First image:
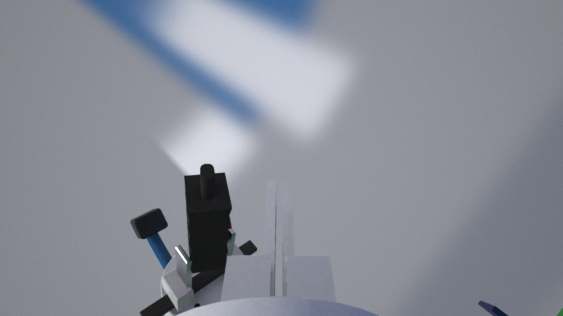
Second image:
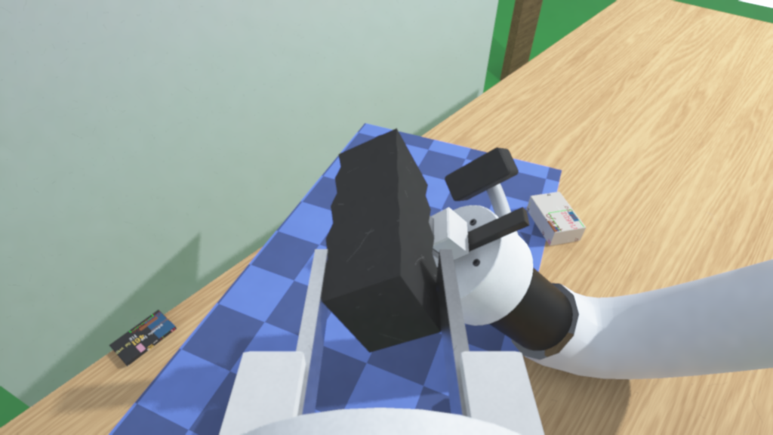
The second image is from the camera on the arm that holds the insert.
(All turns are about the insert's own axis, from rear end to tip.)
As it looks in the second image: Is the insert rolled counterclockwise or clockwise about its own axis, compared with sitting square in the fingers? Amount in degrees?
counterclockwise, 27°
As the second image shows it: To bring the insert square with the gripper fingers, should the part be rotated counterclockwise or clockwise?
clockwise
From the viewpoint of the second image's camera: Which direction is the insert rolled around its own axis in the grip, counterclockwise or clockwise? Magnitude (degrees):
counterclockwise, 27°
